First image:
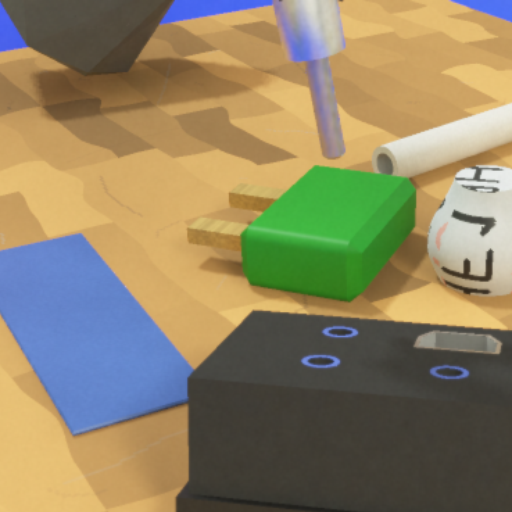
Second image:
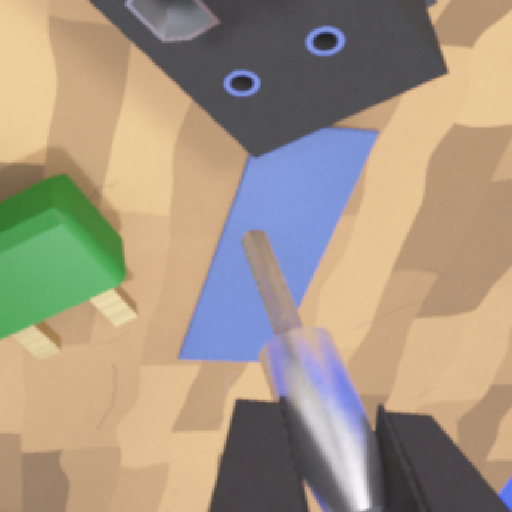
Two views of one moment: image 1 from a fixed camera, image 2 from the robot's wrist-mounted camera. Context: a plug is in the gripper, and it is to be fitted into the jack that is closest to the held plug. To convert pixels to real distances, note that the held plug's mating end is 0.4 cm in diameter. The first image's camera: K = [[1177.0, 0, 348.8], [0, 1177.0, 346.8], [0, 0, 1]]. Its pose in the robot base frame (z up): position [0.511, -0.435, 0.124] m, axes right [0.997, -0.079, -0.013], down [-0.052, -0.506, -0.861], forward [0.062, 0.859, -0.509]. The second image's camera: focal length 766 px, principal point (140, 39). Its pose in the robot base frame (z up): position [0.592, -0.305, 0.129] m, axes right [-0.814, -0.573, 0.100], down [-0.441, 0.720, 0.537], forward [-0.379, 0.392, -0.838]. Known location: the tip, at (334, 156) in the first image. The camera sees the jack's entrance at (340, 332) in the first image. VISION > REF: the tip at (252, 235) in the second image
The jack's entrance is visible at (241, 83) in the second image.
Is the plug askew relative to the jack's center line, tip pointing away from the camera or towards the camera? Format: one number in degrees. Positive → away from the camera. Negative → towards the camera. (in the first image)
11

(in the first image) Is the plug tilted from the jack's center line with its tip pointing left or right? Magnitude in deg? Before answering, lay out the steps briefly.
Tip at (334, 156)
20 mm back along its center line: (312, 39)
If it were straight, that would be at (337, 33)
The difference has a component of 24.9 px left
At about 6.2 px/mm, that's 24.9 / 6.2 = 4.0 mm
Its rear end leans asin(4.0 / 20) = 12° that way, so its tip points right
Answer: Right, 12°
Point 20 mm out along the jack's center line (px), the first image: (343, 219)
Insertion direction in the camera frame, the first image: [-0.03, 0.95, 0.30]
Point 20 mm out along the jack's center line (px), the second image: (245, 171)
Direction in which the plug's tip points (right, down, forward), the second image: [-0.20, -0.63, 0.75]
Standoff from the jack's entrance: 30.6 mm
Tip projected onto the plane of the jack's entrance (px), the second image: (246, 89)
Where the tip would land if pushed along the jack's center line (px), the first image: (330, 330)

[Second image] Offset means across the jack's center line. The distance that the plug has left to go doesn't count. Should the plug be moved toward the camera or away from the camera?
toward the camera

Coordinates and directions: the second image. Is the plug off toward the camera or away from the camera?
away from the camera
